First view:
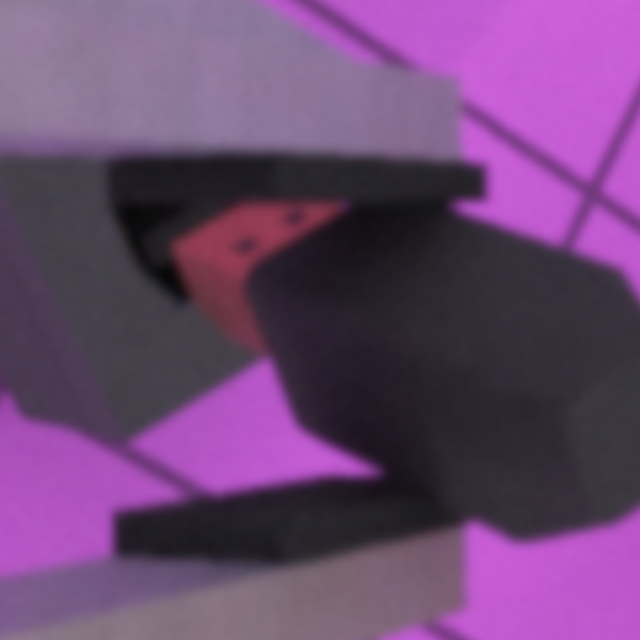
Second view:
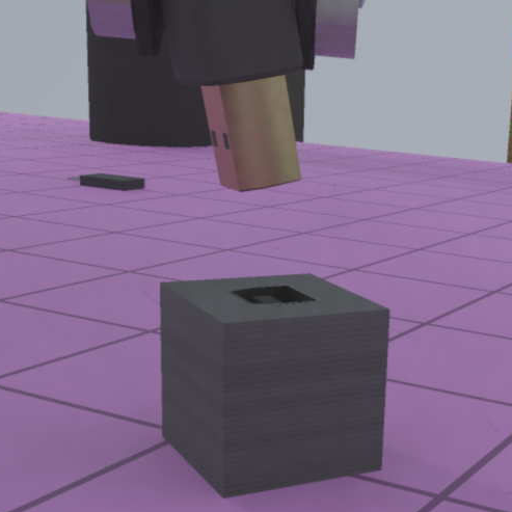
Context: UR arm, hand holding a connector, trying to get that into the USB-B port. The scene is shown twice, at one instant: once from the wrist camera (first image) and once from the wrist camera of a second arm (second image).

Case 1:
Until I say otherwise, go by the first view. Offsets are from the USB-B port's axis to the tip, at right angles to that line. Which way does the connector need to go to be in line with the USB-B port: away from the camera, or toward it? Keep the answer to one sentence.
It needs to go away from the camera.

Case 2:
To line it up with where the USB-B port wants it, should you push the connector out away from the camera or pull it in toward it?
Push out

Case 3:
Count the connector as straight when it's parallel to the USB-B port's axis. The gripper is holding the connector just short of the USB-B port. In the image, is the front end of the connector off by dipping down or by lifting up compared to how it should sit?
up

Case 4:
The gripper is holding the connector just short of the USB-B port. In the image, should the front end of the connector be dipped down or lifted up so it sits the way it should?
down

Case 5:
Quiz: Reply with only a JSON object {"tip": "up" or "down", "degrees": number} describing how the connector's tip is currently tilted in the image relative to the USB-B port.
{"tip": "up", "degrees": 10.2}

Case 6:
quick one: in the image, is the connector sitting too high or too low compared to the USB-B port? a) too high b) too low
b

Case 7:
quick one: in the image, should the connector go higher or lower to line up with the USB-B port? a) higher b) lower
a

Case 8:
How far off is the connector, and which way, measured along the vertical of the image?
2.0 mm toward the bottom

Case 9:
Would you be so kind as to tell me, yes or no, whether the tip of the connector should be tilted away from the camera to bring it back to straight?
Yes

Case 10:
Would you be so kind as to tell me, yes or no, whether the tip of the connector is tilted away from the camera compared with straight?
No

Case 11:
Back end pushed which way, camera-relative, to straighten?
Toward the camera.
